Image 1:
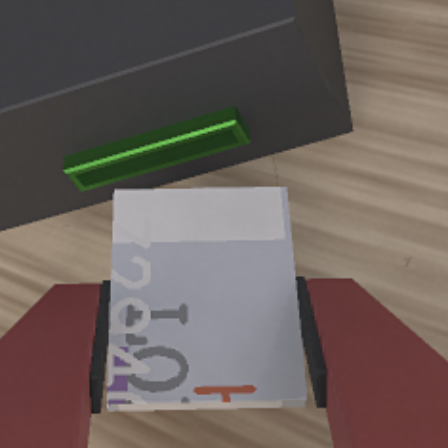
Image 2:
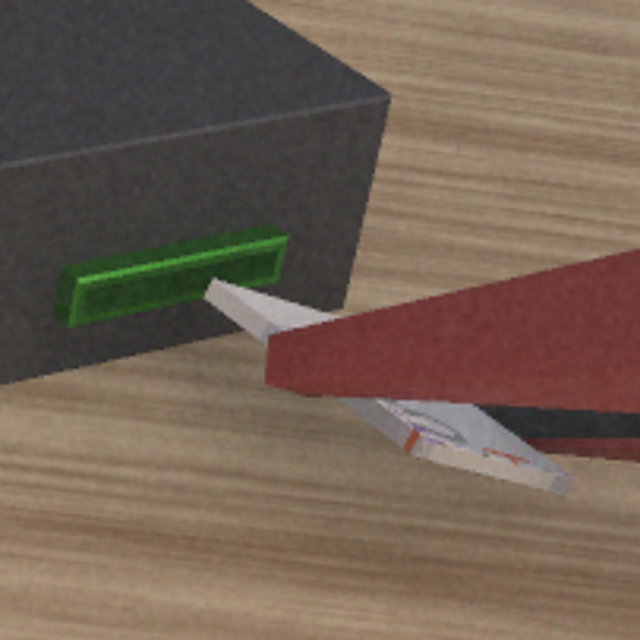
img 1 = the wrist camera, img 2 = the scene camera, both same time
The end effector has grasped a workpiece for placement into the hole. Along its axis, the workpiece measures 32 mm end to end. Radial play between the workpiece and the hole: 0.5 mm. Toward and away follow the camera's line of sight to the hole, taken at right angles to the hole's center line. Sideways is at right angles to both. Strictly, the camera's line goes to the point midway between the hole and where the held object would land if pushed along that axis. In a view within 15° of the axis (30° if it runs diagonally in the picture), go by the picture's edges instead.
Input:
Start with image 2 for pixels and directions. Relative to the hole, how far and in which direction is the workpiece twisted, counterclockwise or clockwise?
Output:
It's twisted 23° clockwise.
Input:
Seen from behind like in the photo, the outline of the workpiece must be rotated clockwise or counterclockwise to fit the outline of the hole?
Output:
counterclockwise
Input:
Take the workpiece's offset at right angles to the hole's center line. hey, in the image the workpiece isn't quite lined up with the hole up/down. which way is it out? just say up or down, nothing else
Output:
up
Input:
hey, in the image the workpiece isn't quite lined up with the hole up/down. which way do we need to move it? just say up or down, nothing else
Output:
down
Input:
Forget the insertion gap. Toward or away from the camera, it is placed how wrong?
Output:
Too far away from the camera
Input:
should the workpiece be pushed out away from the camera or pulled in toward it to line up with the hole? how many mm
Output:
pulled in toward the camera, 6 mm
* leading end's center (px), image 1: (200, 191)
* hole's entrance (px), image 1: (155, 158)
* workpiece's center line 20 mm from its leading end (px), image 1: (204, 317)
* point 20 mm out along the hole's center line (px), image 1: (155, 275)
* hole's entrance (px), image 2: (182, 282)
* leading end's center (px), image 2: (283, 309)
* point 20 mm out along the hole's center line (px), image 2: (307, 377)
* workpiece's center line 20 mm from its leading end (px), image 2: (413, 406)
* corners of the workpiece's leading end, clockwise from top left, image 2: (211, 278), (360, 322), (350, 340), (202, 296)
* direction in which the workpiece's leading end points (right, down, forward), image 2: [-0.56, -0.45, 0.70]
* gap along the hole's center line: 8 mm
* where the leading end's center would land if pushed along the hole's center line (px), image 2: (233, 273)
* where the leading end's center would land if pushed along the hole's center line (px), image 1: (199, 147)
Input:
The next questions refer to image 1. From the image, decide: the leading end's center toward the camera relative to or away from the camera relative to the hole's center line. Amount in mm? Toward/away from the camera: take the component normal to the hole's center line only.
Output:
3 mm toward
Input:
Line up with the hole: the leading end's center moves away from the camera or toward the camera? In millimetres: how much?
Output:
3 mm away
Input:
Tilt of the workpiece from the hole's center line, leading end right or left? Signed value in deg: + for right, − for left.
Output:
0
